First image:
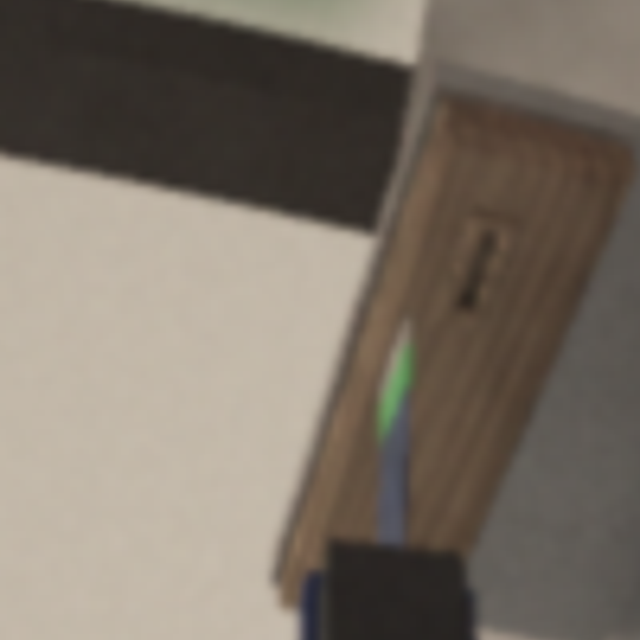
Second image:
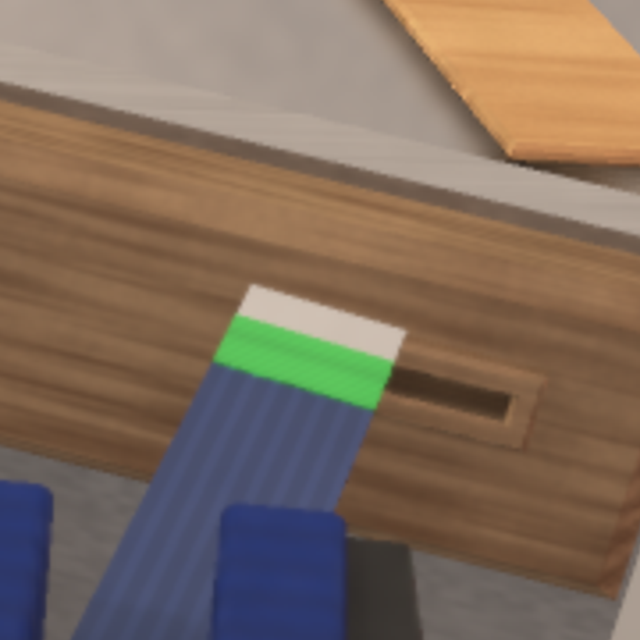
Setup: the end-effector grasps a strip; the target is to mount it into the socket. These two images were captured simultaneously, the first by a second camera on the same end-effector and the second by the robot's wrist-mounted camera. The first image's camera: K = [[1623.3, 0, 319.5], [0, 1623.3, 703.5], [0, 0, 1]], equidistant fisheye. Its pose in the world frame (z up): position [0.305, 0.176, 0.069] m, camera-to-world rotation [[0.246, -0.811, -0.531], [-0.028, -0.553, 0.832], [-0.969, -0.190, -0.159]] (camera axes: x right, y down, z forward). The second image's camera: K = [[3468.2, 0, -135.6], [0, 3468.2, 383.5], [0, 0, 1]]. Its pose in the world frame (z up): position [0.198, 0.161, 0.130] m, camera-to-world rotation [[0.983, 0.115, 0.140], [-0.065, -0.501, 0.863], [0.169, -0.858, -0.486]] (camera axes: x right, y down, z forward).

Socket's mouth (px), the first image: [479, 273]
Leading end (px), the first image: [397, 347]
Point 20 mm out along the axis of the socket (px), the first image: [487, 390]
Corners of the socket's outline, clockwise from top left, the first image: [485, 231], [502, 236], [472, 314], [456, 310]
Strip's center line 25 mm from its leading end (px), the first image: [391, 531]
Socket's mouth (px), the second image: [423, 390]
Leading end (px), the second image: [327, 312]
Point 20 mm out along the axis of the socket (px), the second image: [402, 559]
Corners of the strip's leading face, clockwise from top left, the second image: [251, 284], [406, 330], [403, 341], [248, 295]
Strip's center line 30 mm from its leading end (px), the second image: [210, 567]
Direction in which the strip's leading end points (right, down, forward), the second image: [0.30, -0.43, 0.85]
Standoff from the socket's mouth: 0.7 cm
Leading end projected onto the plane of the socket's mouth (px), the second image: [336, 262]
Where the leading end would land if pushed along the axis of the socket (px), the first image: [397, 310]

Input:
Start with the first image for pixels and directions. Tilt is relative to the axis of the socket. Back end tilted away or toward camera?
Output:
away

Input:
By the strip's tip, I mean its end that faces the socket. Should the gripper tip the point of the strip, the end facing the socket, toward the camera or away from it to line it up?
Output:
Away from it

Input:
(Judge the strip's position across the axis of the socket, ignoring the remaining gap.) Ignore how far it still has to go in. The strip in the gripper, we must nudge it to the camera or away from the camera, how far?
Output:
To the camera, 4 mm.

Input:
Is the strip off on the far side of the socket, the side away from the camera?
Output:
Yes

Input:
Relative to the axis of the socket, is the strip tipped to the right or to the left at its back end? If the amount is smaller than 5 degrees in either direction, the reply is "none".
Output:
none

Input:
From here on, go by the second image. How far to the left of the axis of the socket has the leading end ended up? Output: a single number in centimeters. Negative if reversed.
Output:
0.6
